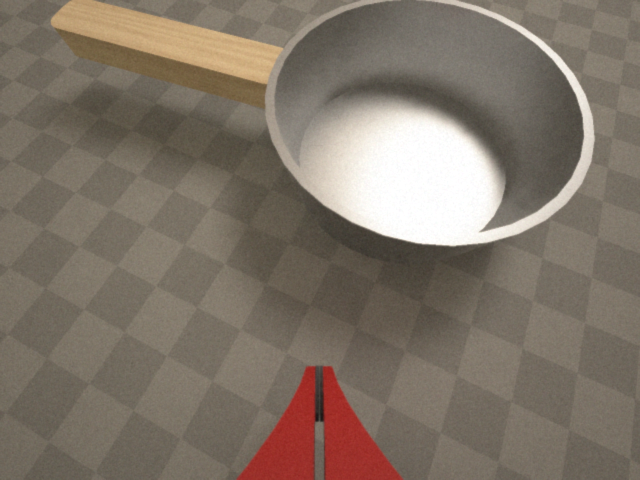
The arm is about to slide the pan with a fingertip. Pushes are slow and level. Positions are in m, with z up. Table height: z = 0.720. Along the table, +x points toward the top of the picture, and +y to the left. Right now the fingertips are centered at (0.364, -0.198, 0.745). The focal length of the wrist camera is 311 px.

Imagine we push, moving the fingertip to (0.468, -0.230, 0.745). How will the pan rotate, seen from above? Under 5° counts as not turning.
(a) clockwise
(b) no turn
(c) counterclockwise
b
